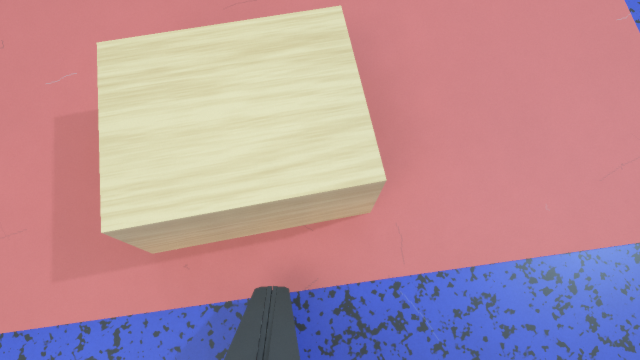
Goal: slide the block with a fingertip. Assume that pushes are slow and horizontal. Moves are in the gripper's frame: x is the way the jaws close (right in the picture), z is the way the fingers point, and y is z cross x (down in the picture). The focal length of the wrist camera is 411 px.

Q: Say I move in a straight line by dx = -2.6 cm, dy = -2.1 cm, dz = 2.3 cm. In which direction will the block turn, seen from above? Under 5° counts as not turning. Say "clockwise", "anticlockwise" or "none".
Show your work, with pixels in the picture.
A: The push goes from (272, 292) to (188, 182).
In the picture, it goes mostly up.
The center of mass is at (243, 133). Projected to the push's height, it's at (246, 140).
The push's line passes left of the center of mass.
Pushing up, left of the center of mass, turns it clockwise.
Answer: clockwise
